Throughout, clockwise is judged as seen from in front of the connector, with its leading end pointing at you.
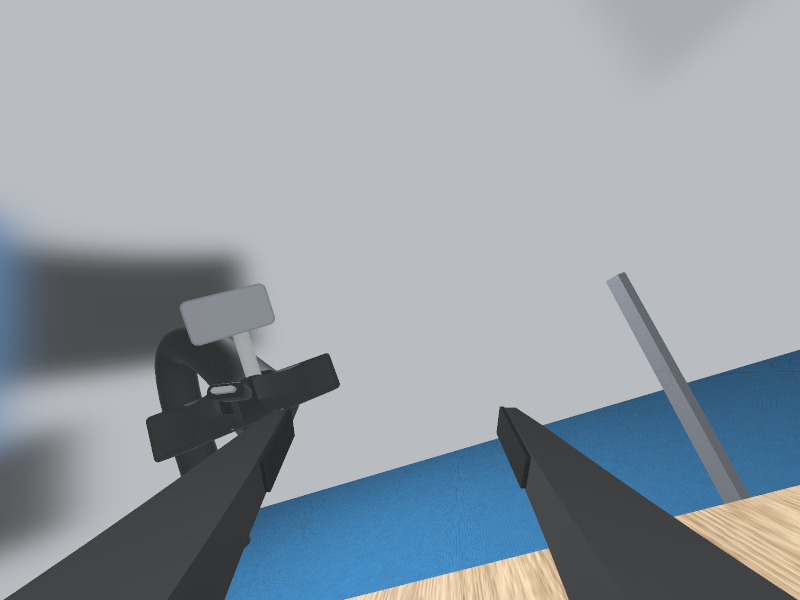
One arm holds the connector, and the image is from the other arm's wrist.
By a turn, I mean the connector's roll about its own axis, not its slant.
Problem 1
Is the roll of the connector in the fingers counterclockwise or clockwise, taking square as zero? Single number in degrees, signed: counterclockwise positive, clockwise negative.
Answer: -16
